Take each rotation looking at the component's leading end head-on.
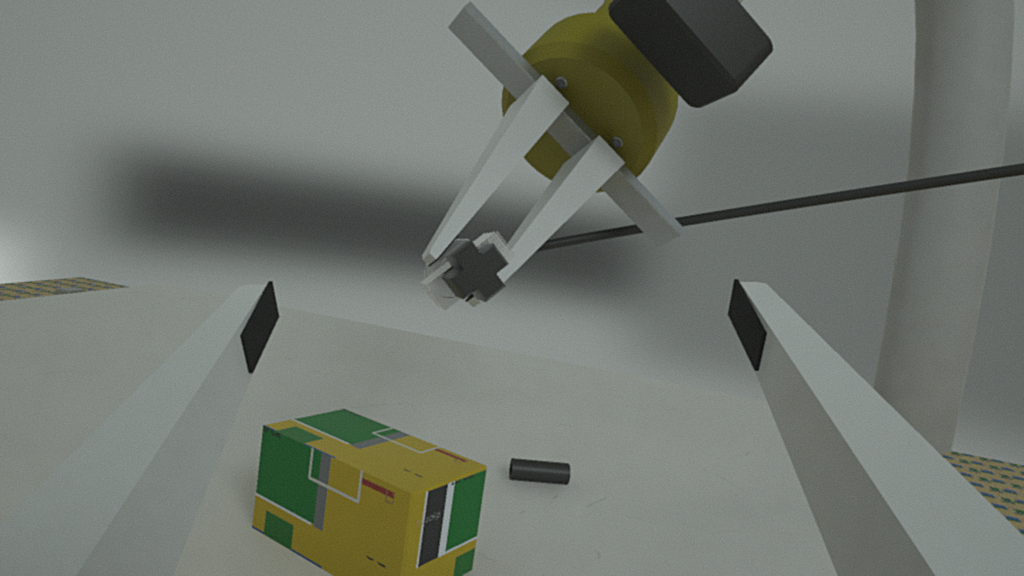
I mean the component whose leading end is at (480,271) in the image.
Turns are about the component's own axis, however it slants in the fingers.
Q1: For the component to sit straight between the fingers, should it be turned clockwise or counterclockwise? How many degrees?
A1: counterclockwise, 9°
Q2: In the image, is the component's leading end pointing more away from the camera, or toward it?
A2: toward
